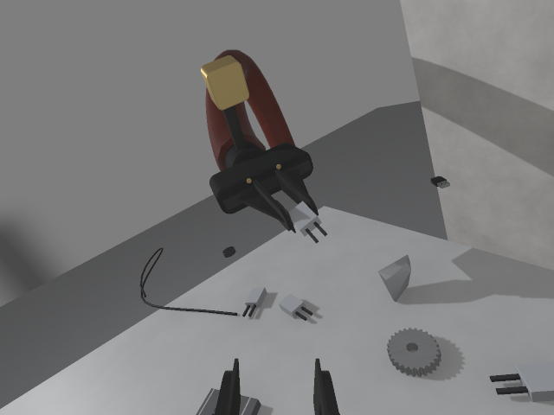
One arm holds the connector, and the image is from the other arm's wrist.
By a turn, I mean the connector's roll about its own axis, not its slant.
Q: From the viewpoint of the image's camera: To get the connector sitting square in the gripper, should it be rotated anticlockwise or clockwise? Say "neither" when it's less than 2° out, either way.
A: clockwise
